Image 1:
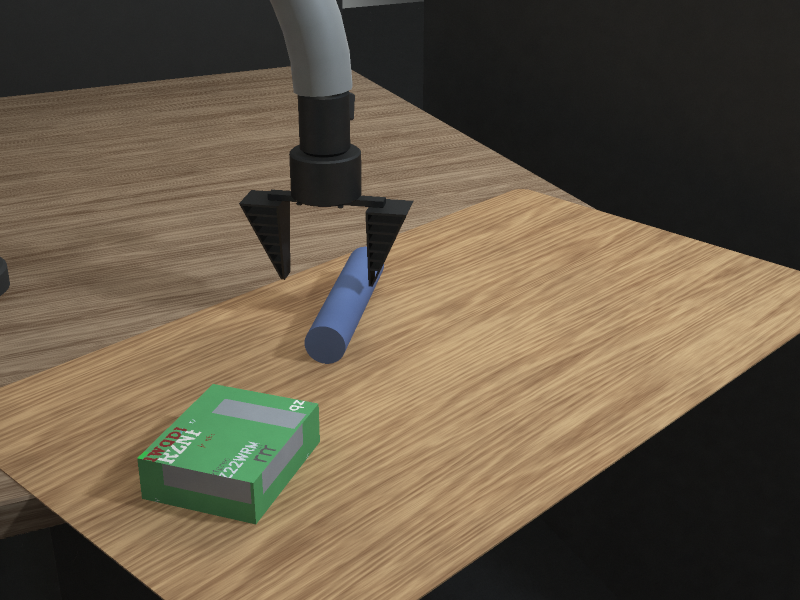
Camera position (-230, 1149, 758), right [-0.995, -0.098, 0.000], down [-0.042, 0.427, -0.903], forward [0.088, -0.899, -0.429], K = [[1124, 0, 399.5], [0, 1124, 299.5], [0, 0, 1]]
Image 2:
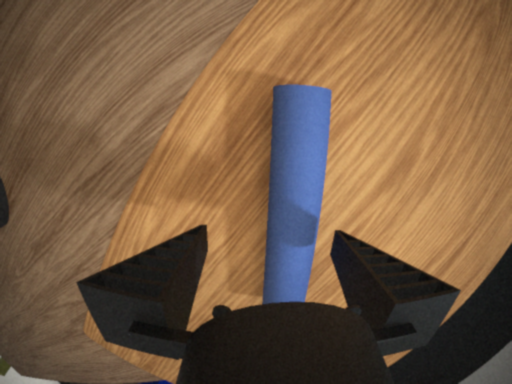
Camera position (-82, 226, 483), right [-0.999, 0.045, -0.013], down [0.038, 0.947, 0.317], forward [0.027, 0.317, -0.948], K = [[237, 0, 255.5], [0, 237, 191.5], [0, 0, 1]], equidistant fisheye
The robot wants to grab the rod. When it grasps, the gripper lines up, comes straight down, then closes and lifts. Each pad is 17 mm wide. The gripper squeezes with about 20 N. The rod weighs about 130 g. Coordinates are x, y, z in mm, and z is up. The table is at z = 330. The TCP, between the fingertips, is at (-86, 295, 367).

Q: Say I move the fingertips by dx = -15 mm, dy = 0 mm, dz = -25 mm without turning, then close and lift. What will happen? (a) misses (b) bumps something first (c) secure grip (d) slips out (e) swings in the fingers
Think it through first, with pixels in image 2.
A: Open fingertips: (237, 219) and (342, 222)
Their height above the table: 13 mm
Way in: clear.
The fingers overlap it by 21 mm from their tips.
Width at the pads: 32 mm
Once gripped, the pads press on it head-on.
Weight: about 130 g
Center of mass: (293, 222), 2 mm horizontally from the middle of where it's gripped
The pads can hold that.
Answer: c
